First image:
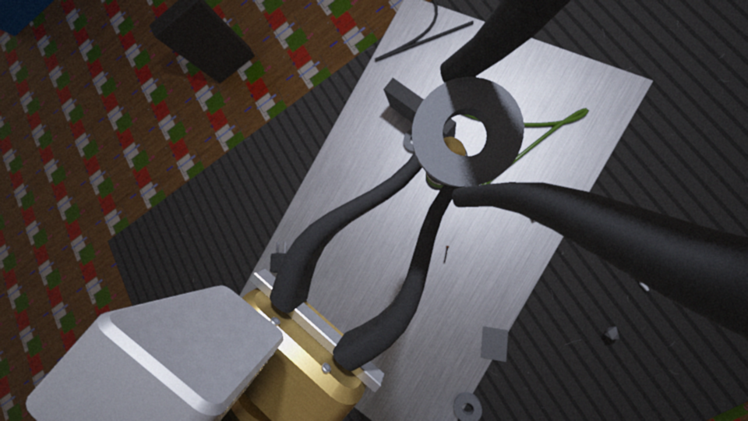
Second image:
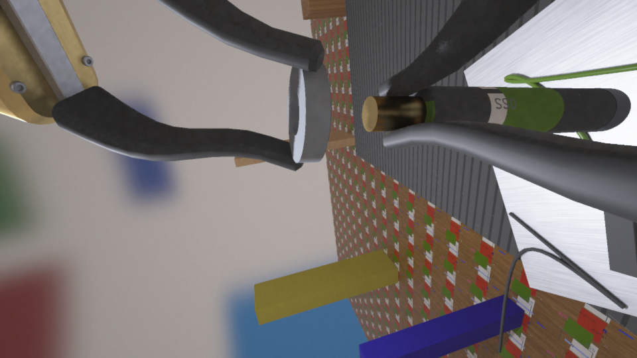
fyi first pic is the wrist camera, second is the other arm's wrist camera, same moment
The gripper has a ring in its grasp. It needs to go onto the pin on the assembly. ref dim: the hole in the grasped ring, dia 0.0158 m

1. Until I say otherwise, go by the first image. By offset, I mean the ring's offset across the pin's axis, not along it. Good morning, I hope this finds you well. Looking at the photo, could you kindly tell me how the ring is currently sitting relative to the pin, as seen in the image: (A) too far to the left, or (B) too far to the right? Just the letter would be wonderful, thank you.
B
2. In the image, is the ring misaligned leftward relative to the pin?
No
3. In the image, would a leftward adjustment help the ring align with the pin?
Yes
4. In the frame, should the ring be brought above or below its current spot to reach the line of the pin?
Below
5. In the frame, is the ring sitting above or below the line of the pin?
Above
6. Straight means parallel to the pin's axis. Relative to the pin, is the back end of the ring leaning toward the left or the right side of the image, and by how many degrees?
Toward the right side, 2 degrees
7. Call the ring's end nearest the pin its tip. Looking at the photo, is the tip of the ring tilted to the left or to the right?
To the left.
